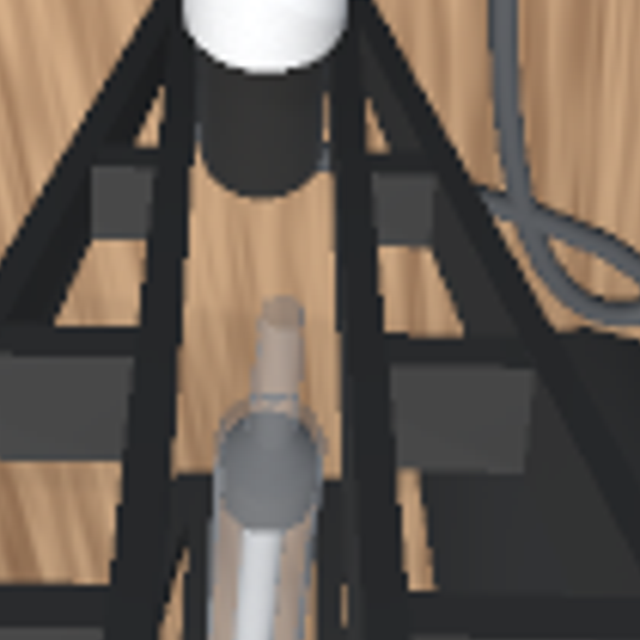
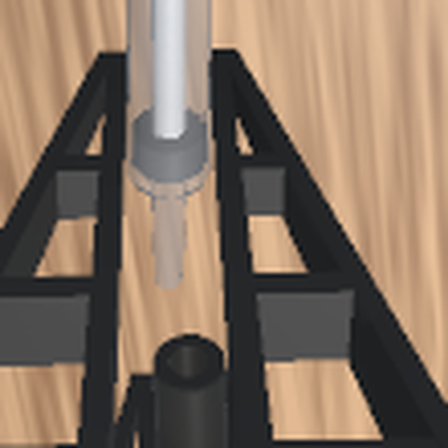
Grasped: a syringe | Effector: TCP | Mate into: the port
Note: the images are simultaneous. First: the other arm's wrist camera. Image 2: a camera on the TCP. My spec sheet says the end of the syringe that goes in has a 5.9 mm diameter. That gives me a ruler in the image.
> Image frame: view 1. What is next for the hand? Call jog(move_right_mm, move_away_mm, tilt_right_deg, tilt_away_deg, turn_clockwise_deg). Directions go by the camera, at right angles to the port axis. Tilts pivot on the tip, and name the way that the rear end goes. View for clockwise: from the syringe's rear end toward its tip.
jog(-3.0, 3.8, 2, 4, 0)
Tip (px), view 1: [282, 311]
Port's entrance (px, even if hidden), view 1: [261, 149]
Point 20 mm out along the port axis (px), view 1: [257, 269]
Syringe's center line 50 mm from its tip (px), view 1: [258, 581]
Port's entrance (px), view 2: [189, 360]
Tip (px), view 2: [168, 277]
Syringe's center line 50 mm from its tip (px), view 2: [168, 25]
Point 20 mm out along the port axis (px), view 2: [185, 269]
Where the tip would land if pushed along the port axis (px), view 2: [173, 379]
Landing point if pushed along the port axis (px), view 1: [288, 180]

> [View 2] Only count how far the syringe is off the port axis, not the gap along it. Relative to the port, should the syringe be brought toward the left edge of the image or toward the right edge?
It should be brought toward the right edge.

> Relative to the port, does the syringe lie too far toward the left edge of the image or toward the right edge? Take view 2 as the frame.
It lies too far toward the left edge.
